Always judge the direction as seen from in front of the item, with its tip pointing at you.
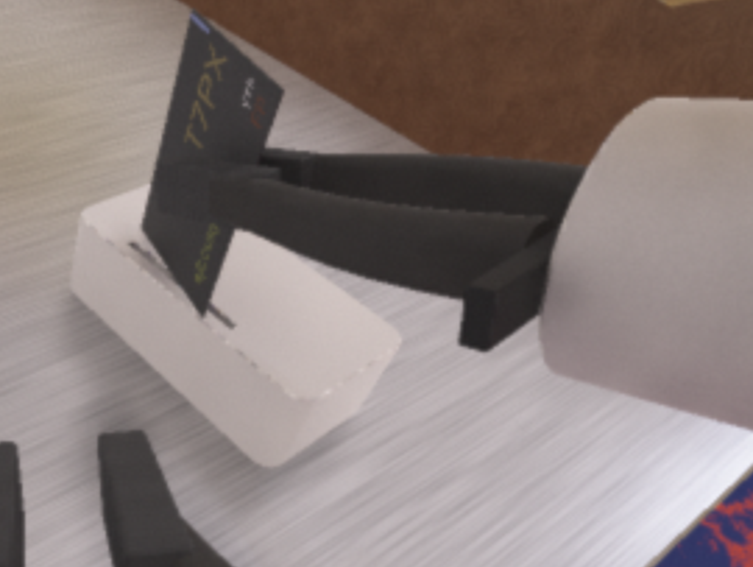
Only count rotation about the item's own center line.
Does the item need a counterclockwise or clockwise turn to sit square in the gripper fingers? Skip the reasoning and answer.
Clockwise
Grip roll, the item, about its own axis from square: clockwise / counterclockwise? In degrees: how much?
Counterclockwise, 17 deg
